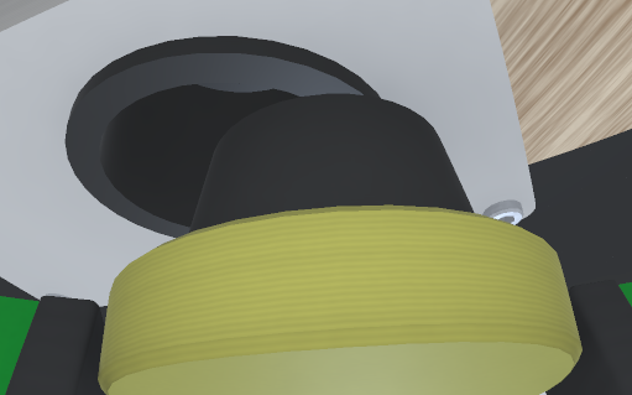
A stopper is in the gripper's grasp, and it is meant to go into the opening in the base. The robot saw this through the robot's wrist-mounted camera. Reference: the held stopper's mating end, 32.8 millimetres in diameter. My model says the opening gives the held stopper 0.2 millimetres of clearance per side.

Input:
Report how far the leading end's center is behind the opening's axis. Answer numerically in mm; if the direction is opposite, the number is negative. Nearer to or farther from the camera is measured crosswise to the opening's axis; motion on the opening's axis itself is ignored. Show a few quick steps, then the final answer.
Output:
Leading end at (328, 169), opening at (230, 171)
Gap along the axis ≈ 1.9 mm
Pushed straight in, it lands at (327, 157)
Its miss has a component of 13.1 px toward the viewer
Scale that way ≈ 4.56 px/mm
Offset = 13.1 / 4.56 = 2.9 mm
=> -2.9
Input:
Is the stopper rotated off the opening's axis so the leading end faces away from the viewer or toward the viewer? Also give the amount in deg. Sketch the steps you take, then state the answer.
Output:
Leading end at (328, 169)
20 mm back along its center line: (338, 327)
If it were straight, that would be at (339, 328)
The difference has a component of 0.2 px toward the viewer
At about 3.17 px/mm, that's 0.2 / 3.17 = 0.1 mm
Its rear end leans asin(0.1 / 20) = 0° that way
=> 0 deg
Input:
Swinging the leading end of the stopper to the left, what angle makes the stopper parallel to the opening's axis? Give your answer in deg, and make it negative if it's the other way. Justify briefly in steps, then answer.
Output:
Leading end at (328, 169)
20 mm back along its center line: (338, 327)
If it were straight, that would be at (339, 328)
The difference has a component of 1.4 px to the left
At about 9.81 px/mm, that's 1.4 / 9.81 = 0.1 mm
Its rear end leans asin(0.1 / 20) = 0° that way
=> 0
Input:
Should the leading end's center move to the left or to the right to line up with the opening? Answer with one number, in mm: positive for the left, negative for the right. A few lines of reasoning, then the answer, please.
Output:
Leading end at (328, 169), opening at (230, 171)
Gap along the axis ≈ 1.9 mm
Pushed straight in, it lands at (327, 157)
Its miss has a component of 97.1 px to the right
Scale that way ≈ 8.12 px/mm
Offset = 97.1 / 8.12 = 12.0 mm
=> 12.0
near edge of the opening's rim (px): (220, 82)
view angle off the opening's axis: 56 deg
